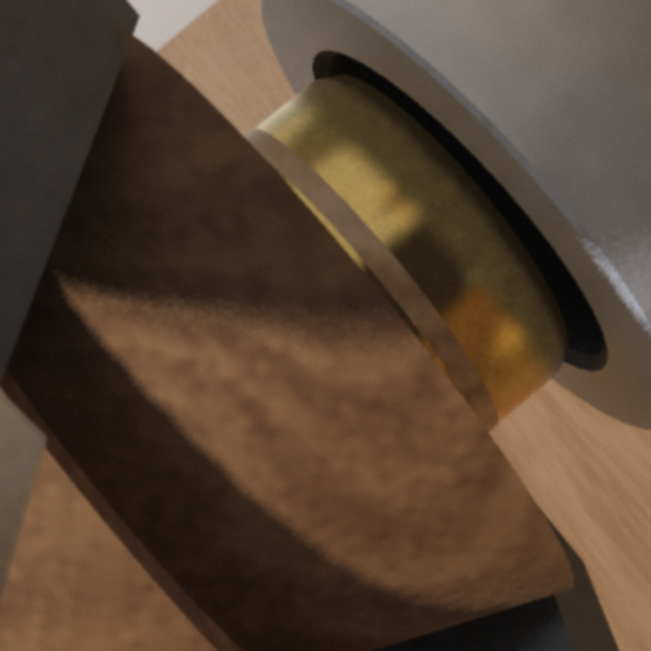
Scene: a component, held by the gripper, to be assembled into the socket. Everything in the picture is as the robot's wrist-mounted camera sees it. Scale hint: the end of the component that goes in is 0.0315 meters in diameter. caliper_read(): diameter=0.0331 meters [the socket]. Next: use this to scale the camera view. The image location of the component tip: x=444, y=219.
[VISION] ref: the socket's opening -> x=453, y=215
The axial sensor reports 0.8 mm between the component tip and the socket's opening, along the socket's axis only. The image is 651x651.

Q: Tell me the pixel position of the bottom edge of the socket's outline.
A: x=586, y=362

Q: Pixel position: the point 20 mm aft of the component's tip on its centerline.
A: x=259, y=371

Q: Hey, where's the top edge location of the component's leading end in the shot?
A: x=330, y=83

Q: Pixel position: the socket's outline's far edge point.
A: x=424, y=240

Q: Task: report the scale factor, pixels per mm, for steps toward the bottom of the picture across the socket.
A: 12.0

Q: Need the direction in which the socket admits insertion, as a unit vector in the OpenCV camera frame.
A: [0.74, -0.67, 0.05]

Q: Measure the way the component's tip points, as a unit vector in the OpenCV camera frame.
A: [0.77, -0.63, 0.06]

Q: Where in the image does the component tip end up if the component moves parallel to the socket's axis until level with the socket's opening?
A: x=451, y=212

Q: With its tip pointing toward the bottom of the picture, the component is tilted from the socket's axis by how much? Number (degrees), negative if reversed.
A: 3

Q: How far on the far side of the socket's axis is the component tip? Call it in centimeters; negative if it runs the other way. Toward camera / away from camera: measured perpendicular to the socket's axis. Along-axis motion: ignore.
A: 0.0

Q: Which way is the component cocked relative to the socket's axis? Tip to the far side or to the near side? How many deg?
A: 1° to the far side

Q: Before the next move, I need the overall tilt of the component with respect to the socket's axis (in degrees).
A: 3
